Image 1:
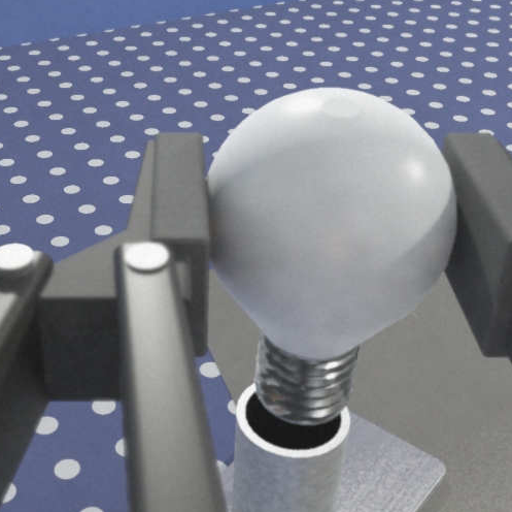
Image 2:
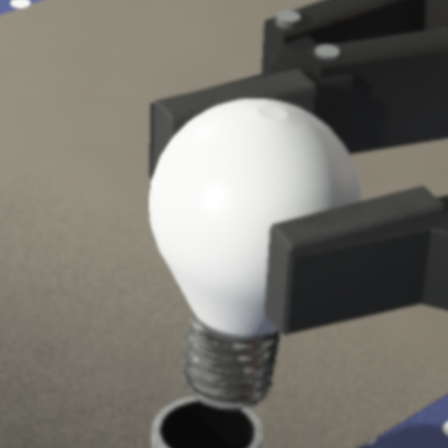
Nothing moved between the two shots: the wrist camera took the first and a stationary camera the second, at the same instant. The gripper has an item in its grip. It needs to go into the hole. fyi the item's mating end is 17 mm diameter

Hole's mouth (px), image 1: [292, 413]
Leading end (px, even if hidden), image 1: [302, 388]
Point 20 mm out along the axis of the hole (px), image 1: [301, 329]
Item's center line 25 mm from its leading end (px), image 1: [316, 282]
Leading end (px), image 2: [225, 384]
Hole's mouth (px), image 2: [207, 430]
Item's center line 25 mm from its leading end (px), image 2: [244, 270]
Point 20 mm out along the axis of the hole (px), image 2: [211, 345]
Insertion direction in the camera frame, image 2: [-0.06, 0.81, 0.59]
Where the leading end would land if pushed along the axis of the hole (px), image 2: [223, 423]
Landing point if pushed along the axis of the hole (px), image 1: [297, 428]
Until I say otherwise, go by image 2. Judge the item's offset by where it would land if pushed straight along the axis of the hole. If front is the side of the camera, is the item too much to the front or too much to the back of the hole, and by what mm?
Too much to the back, 2.2 mm.
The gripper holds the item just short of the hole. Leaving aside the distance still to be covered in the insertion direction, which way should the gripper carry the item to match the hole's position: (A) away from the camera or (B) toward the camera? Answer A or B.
B
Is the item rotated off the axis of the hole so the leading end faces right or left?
Left
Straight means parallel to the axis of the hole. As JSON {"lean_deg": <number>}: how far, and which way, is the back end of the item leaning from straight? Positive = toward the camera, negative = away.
{"lean_deg": -3}
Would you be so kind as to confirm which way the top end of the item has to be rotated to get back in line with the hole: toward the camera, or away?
Toward
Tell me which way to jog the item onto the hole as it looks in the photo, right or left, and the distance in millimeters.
Left, 2.9 millimeters
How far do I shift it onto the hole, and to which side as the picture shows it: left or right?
2.9 mm to the left
